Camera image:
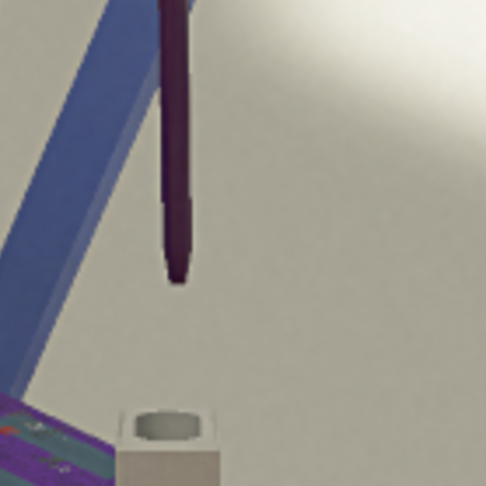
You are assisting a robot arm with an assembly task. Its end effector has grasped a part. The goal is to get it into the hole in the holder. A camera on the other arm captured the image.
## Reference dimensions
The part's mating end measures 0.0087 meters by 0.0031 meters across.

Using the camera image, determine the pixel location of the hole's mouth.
(167, 425)
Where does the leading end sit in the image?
(177, 280)
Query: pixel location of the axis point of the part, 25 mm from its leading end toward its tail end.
(173, 51)
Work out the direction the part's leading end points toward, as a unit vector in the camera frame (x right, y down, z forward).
[0.02, 0.98, 0.22]
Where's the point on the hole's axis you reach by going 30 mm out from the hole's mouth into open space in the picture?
(167, 56)
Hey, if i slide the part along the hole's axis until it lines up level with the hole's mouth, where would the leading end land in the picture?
(177, 329)
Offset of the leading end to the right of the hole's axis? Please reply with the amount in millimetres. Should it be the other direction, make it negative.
0.9
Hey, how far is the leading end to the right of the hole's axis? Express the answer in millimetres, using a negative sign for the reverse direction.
0.9
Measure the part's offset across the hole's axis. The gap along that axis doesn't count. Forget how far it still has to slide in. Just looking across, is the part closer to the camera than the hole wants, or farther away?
farther away
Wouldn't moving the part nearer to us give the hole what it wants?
Yes
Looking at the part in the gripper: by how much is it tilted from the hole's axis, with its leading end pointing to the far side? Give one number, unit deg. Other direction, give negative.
4
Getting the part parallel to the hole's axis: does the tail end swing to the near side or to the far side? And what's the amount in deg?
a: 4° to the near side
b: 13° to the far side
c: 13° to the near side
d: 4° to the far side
d
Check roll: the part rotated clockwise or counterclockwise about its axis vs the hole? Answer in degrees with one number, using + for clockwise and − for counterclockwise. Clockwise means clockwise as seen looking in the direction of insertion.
-1
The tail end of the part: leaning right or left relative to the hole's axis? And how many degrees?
Left, 1°
